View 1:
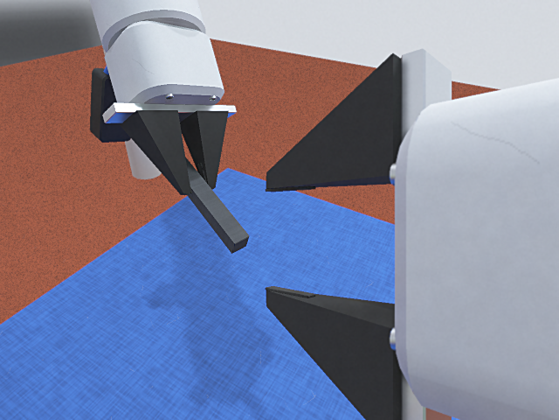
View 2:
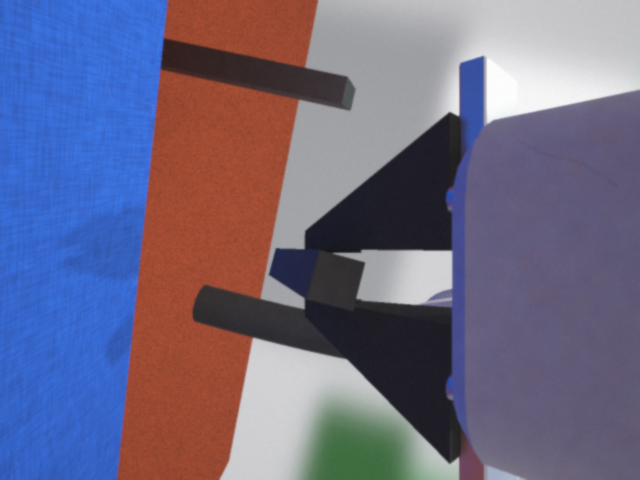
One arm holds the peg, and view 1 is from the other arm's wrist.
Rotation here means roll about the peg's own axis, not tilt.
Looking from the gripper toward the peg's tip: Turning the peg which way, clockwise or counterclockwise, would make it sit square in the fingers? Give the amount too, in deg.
15 degrees counterclockwise
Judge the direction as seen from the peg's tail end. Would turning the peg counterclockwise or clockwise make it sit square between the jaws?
counterclockwise
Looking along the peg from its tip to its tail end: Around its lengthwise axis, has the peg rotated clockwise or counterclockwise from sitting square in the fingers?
counterclockwise
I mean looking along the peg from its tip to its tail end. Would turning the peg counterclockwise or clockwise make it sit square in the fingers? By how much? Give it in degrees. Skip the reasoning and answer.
15 degrees clockwise
